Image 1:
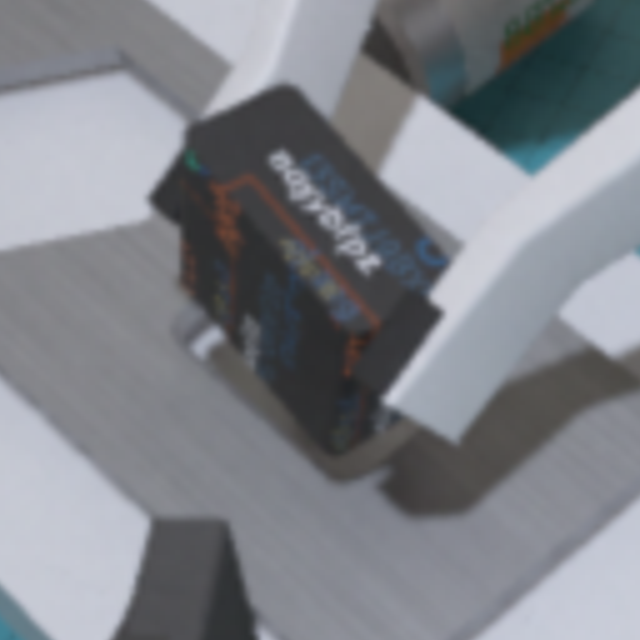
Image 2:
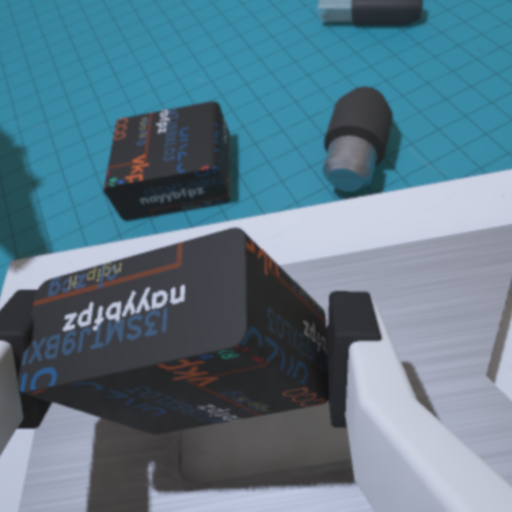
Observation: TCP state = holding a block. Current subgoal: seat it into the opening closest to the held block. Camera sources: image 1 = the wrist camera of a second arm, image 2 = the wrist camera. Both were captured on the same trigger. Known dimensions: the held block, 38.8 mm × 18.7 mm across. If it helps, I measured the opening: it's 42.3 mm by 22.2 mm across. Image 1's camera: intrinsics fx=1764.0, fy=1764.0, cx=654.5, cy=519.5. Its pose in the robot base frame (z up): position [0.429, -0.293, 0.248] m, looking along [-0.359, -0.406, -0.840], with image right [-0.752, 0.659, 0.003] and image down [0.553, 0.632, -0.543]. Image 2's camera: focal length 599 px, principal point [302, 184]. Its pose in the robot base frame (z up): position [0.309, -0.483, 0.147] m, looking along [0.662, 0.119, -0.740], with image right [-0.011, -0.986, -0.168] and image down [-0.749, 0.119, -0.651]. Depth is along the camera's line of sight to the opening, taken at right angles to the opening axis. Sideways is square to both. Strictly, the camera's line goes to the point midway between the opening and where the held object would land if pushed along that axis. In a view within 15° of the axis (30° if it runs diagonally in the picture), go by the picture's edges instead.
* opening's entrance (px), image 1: [311, 359]
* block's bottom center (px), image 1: [302, 338]
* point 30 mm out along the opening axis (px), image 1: [277, 230]
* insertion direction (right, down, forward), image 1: [0.00, 0.54, 0.84]
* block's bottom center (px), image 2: [235, 369]
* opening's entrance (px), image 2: [276, 409]
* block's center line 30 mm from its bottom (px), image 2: [143, 317]
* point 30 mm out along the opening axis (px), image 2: [240, 341]
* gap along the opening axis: 13.1 mm
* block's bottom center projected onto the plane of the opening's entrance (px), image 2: [250, 396]
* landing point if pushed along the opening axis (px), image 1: [316, 391]

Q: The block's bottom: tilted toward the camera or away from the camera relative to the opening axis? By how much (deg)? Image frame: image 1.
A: away, 9.1 degrees

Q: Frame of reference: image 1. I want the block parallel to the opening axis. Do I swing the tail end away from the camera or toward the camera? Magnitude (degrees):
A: away, 9.1 degrees

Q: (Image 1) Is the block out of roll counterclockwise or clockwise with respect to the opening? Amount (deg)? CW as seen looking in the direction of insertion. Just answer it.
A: clockwise, 3.6 degrees

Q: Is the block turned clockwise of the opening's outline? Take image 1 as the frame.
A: Yes.

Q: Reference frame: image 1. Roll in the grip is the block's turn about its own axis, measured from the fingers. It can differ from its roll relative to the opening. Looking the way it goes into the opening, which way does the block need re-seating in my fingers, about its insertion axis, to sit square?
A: Clockwise

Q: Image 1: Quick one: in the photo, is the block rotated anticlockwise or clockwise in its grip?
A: It's rotated anticlockwise in its grip.

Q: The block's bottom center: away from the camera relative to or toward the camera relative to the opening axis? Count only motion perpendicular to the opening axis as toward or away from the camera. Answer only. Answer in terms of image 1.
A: toward

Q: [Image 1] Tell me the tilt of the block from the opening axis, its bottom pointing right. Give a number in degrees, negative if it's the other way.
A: -11.9

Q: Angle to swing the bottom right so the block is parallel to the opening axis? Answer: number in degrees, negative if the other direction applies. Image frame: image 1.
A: 11.9
